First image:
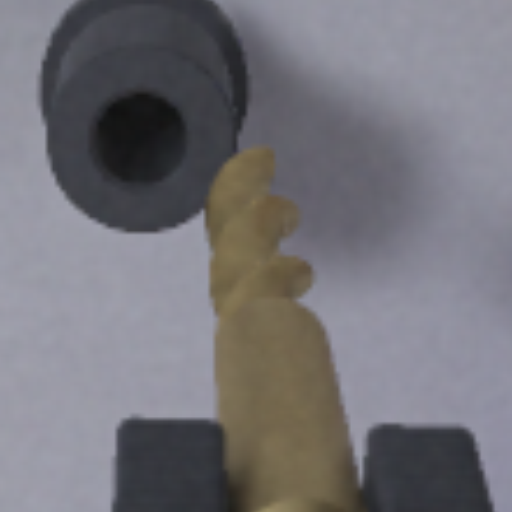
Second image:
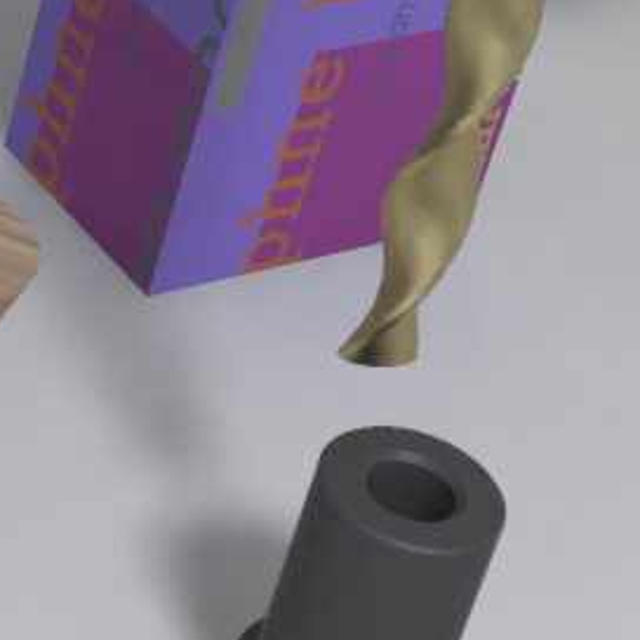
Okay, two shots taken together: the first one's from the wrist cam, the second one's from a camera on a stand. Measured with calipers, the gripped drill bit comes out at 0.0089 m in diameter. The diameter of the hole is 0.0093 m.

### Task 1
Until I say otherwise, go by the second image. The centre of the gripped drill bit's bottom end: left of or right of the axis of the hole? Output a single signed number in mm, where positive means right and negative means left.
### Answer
-8

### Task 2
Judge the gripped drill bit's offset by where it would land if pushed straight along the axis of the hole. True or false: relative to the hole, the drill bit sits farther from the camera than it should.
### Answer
True

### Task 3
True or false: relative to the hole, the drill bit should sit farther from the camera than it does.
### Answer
False
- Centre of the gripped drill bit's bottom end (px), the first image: (248, 186)
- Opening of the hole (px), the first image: (141, 140)
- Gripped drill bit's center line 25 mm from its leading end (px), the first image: (256, 247)
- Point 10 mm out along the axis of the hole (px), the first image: (140, 161)
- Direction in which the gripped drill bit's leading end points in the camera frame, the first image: [0.03, -0.34, 0.94]
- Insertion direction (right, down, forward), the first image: [0.03, -0.34, 0.94]
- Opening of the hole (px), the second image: (413, 486)
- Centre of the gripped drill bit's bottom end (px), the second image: (377, 354)
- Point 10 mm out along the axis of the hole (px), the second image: (441, 408)
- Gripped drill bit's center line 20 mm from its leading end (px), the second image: (432, 193)
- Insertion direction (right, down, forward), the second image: [-0.19, 0.82, 0.54]
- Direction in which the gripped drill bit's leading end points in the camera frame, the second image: [-0.19, 0.82, 0.54]
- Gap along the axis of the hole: 8 mm
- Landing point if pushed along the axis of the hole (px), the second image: (356, 416)
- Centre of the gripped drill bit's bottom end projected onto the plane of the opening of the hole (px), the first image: (245, 169)
